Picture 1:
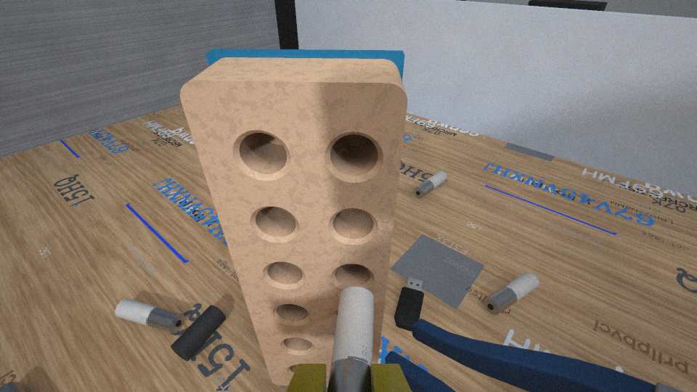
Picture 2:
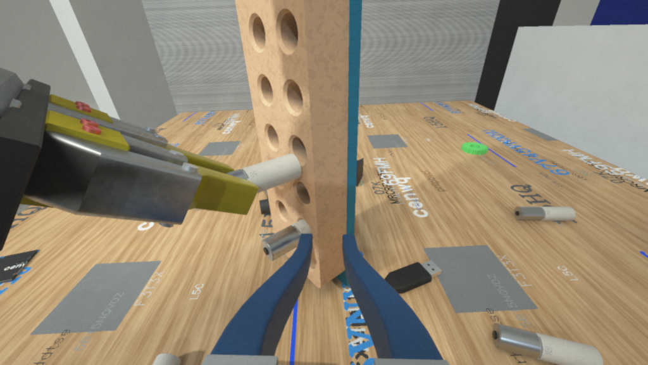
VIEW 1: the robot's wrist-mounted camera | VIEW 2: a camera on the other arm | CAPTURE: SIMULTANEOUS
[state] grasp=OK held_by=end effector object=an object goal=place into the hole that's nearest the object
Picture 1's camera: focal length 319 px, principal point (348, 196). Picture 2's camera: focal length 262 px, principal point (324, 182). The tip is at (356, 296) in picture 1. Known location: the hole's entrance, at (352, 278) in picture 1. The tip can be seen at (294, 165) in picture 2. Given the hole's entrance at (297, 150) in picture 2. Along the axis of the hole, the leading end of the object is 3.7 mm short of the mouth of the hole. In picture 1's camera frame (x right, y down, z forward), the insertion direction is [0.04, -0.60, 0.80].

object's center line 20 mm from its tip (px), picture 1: (353, 342)
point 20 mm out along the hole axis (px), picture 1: (351, 322)
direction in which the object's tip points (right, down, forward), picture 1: [0.09, -0.60, 0.80]
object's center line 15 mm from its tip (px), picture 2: (270, 173)
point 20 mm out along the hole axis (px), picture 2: (265, 161)
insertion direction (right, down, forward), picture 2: [0.77, -0.34, 0.54]
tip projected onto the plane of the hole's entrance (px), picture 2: (300, 163)
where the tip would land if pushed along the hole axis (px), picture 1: (357, 289)

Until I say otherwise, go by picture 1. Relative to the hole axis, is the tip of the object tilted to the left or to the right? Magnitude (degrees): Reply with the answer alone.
3 degrees right

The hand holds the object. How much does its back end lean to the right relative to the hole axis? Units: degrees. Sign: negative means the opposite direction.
-3

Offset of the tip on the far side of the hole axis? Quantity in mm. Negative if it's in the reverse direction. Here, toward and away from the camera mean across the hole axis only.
7.2

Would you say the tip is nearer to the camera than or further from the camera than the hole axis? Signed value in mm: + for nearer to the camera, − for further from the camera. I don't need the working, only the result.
-7.2

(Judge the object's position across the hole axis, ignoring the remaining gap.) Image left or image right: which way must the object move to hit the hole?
Image left

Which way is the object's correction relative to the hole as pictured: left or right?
Left

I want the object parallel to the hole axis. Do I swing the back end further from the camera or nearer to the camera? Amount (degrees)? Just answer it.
0 degrees

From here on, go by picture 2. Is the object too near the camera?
No
